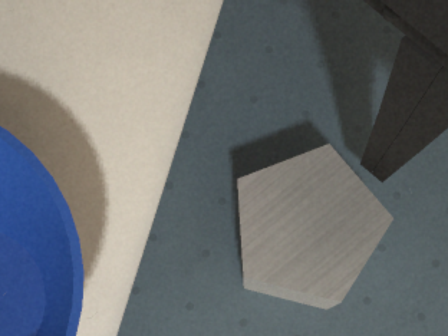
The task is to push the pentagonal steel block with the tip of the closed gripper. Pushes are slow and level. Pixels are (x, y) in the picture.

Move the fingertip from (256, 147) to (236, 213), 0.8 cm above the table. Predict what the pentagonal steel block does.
It slides, and turns counterclockwise by about 25° (seen from above).
